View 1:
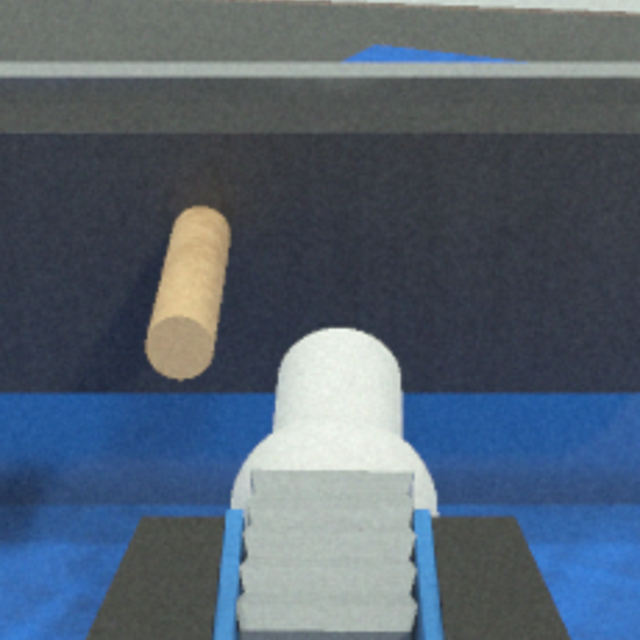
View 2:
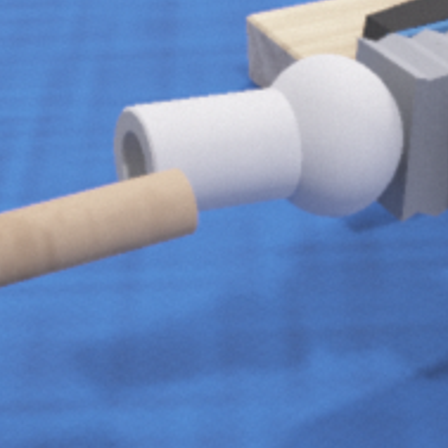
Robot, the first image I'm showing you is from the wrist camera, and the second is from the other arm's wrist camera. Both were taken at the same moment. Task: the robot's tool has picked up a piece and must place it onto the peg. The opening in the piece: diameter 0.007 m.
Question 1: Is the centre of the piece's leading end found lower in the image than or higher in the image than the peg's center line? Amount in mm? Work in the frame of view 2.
4.8 mm higher
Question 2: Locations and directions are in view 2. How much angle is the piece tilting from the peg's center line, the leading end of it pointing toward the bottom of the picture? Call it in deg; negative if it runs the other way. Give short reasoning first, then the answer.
Leading end at [133, 164]
30 mm back along its center line: [386, 128]
If it were straight, that would be at [384, 99]
The difference has a component of 28.2 px toward the bottom of the picture
At about 9.11 px/mm, that's 28.2 / 9.11 = 3.1 mm
Its back end leans asin(3.1 / 30) = 6° that way, so its leading end points toward the top of the picture
So: -6
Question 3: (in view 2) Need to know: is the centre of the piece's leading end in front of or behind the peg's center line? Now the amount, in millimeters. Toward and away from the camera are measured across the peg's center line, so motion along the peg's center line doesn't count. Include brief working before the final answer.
View 2: leading end at [133, 164], peg at [183, 201]
View 1: leading end at [339, 381], peg at [179, 348]
Let g be the gap along the axis, d the offset away from view 2's camera, and s the offset downward in view 2
s ≈ -4.8 mm
In view 2 it looks -3.9 mm out along the axis: 0.94 g - 0.34 d - 0.01 s = -3.9
In view 1 it looks 15.6 mm across the axis (right is positive): 0.96 d - 0.28 s = 15.6
Solving: g = 1.2 mm, d = 14.8 mm
So: 14.8 mm behind
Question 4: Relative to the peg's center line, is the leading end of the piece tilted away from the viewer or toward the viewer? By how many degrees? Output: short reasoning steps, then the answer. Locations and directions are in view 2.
Leading end at [133, 164]
30 mm back along its center line: [386, 128]
If it were straight, that would be at [384, 99]
The difference has a component of 3.4 px away from the viewer
At about 4.26 px/mm, that's 3.4 / 4.26 = 0.8 mm
Its back end leans asin(0.8 / 30) = 2° that way, so its leading end points toward the viewer
So: 2° toward
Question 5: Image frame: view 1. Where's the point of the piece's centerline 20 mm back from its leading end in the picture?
[334, 496]
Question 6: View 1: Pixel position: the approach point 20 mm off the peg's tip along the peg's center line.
[162, 438]
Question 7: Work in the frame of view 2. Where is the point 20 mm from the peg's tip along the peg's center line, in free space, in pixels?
[366, 151]
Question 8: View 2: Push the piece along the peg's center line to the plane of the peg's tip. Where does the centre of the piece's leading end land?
[122, 167]
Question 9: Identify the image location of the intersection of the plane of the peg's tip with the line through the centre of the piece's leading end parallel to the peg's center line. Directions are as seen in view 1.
[339, 376]
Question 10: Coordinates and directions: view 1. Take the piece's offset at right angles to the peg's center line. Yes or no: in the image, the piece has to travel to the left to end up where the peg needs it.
Yes
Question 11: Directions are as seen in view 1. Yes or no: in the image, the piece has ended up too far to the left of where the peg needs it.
No
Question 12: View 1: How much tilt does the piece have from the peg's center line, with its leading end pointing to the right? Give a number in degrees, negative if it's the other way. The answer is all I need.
+1
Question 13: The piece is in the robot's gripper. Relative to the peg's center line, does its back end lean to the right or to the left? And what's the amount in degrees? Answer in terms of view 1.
1° left
